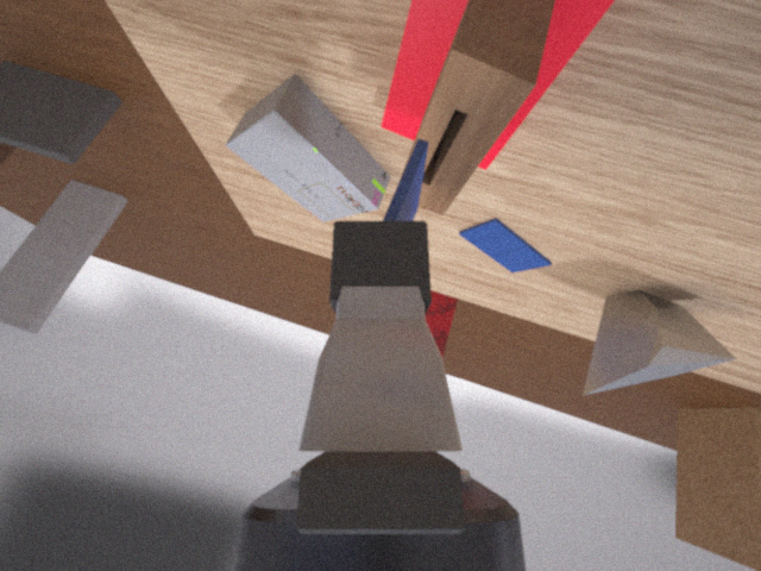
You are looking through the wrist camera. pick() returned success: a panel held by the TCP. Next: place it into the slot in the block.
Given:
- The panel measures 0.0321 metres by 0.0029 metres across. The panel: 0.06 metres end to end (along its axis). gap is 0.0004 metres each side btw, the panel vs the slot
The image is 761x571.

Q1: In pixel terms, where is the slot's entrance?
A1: [440, 152]

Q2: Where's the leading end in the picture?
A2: [418, 178]

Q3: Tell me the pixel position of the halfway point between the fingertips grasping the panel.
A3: [380, 267]

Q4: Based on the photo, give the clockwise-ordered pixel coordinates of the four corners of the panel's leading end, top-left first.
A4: [418, 137], [429, 141], [417, 208], [409, 206]

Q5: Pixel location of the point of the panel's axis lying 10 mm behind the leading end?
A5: [406, 206]

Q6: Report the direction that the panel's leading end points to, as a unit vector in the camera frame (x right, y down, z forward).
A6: [0.36, -0.88, 0.29]

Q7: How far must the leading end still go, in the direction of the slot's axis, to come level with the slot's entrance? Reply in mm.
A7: 11.4 mm

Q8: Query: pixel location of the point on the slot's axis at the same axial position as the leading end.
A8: [430, 182]

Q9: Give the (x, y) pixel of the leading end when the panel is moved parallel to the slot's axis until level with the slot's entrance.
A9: [428, 149]

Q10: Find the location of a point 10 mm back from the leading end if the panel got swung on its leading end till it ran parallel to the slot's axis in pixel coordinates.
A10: [408, 205]

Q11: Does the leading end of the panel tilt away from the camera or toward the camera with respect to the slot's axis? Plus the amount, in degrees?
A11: Toward, 3°

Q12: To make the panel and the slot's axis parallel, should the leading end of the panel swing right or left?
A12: Left

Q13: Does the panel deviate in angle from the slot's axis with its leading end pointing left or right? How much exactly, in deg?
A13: Right, 3°

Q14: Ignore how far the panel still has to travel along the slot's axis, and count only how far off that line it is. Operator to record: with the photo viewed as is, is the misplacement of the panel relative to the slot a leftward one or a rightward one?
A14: Leftward

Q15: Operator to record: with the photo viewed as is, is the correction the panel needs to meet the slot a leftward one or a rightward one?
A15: Rightward

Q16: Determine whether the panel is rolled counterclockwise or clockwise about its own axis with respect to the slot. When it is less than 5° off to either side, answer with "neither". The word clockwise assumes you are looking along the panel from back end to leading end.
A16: Counterclockwise
